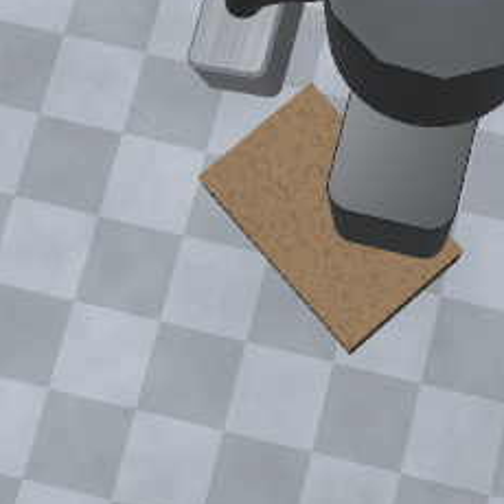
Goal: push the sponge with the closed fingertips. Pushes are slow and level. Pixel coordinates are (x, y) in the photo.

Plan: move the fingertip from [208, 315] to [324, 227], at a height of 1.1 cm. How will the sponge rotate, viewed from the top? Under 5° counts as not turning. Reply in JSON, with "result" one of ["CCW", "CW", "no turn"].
{"result": "no turn"}
